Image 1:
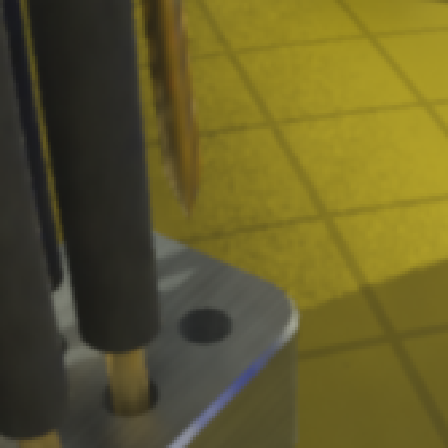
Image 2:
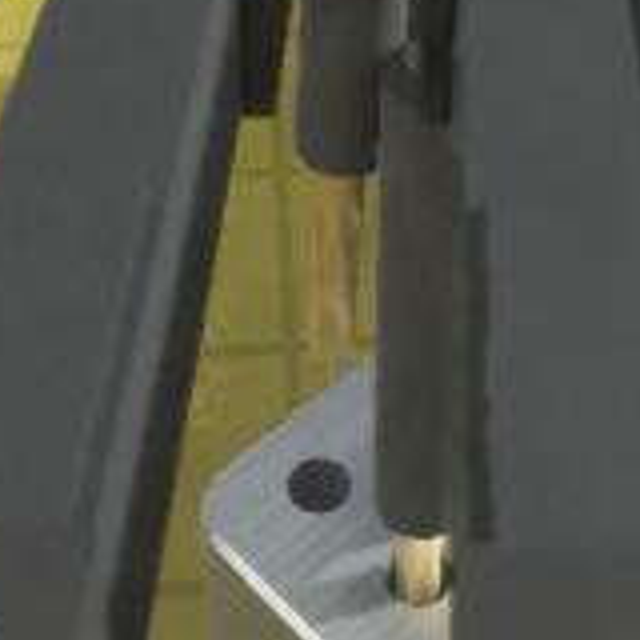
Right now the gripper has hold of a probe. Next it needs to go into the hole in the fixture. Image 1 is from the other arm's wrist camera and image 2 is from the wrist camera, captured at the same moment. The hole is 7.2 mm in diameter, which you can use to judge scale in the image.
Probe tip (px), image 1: [189, 216]
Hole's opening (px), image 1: [205, 325]
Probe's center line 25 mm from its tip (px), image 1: [165, 26]
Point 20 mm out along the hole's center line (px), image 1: [198, 201]
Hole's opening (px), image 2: [318, 485]
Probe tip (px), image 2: [327, 382]
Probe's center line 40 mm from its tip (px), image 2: [347, 100]
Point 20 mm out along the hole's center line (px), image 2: [318, 354]
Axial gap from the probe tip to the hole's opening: 1.71 cm
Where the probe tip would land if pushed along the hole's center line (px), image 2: [328, 493]
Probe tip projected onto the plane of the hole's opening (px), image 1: [196, 321]
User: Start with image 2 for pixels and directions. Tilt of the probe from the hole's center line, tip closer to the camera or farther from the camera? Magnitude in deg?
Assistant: Farther, 4 degrees
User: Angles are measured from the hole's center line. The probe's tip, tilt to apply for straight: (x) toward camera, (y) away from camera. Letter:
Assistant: x
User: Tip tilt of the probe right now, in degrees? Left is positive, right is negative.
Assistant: +3°
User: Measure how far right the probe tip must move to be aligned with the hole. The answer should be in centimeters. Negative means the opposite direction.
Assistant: -0.10
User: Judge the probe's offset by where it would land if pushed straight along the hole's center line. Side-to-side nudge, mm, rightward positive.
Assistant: -1.0 mm
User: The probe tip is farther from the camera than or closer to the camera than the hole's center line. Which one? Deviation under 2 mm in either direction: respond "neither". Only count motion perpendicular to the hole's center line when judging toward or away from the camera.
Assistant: neither
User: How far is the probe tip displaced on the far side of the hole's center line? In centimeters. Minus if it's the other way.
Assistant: -0.11
